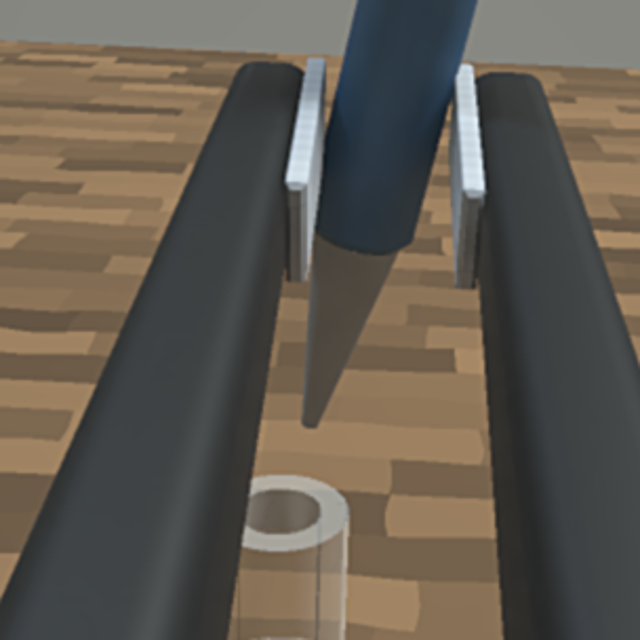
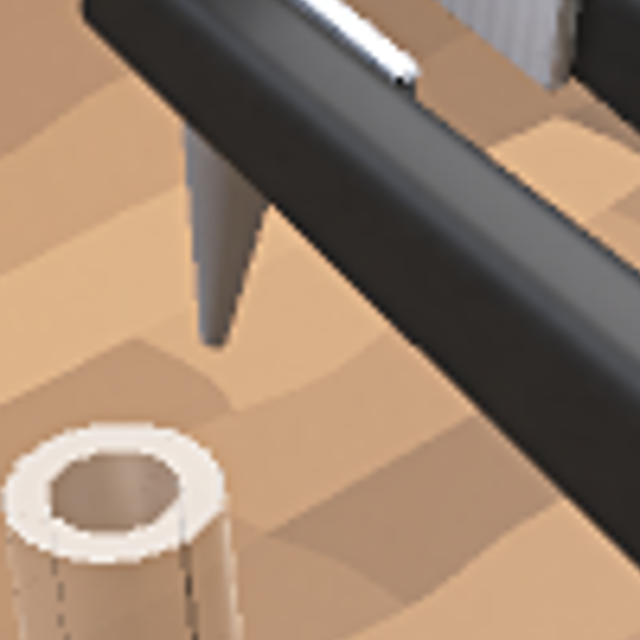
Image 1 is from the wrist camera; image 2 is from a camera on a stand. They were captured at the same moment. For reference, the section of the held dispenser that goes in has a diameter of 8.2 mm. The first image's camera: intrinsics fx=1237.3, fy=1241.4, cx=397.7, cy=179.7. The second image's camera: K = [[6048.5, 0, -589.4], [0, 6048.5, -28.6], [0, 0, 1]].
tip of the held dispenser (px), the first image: (309, 424)
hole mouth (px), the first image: (279, 511)
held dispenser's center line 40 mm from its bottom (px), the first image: (411, 22)
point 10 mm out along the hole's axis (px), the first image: (281, 425)
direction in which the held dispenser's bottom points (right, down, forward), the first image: [-0.24, 0.92, 0.31]
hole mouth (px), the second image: (113, 492)
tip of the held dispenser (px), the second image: (213, 342)
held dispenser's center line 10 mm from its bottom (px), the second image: (227, 204)
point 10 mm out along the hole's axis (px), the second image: (99, 369)
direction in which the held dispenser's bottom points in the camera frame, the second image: [-0.03, 0.89, 0.46]
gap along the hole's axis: 15 mm
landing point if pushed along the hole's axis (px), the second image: (231, 522)
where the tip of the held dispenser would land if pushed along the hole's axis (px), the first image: (306, 556)

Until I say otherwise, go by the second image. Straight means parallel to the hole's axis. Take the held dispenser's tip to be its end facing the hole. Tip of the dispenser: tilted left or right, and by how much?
Left by 10°

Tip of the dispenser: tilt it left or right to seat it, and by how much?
Right by 10°

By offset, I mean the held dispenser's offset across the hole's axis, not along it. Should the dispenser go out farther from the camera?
Yes

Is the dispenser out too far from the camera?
No

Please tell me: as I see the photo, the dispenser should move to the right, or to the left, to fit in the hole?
To the left

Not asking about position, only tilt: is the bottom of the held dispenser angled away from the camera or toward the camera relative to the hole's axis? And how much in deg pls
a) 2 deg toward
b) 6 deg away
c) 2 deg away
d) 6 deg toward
d

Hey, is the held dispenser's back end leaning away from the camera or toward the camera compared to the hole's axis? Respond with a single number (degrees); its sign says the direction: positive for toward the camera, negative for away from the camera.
-6
